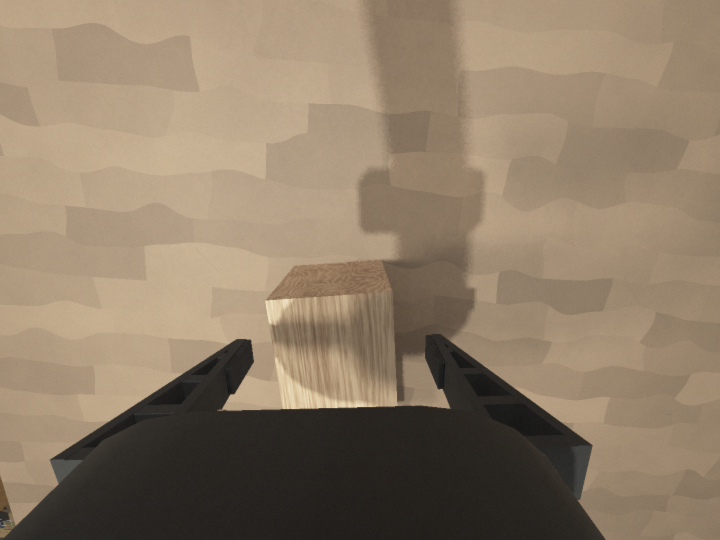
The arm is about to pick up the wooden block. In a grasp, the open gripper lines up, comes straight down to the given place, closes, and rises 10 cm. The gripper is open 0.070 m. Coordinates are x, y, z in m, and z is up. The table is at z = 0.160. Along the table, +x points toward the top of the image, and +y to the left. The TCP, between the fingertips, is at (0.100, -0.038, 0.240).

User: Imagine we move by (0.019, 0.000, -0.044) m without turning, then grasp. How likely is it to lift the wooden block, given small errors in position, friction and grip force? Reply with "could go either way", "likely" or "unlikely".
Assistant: could go either way

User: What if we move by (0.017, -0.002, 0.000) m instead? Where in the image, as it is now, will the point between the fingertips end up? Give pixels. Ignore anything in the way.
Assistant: (343, 309)
